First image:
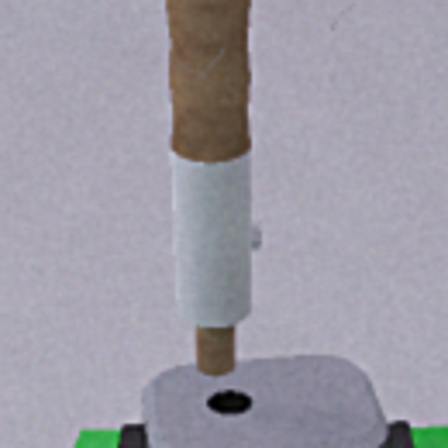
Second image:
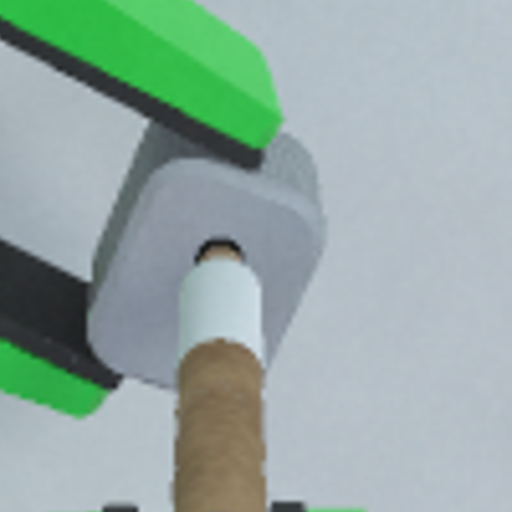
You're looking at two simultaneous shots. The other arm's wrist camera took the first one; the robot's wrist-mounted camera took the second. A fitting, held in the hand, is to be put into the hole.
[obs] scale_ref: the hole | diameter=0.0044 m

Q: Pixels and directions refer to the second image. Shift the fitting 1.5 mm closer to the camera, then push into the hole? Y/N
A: No. That move goes the wrong way. Move the fitting 1.5 mm farther from the camera. Then push it straight in.
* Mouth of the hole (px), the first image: (229, 402)
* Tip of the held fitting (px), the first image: (215, 366)
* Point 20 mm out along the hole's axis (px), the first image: (228, 217)
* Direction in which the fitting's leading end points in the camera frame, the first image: [0.01, 0.82, 0.58]
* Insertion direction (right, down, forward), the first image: [0.00, 0.83, 0.56]
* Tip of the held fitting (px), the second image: (220, 266)
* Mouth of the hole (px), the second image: (219, 260)
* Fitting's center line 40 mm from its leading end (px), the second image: (219, 481)
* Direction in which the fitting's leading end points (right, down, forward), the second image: [0.03, -0.47, 0.88]
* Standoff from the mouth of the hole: 4.7 mm
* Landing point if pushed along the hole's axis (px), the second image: (220, 245)
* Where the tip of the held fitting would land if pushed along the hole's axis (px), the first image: (216, 406)
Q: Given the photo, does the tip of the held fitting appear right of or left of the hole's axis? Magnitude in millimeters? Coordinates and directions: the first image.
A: Left, 1.3 mm
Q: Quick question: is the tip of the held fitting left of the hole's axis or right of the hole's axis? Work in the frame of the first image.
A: Left
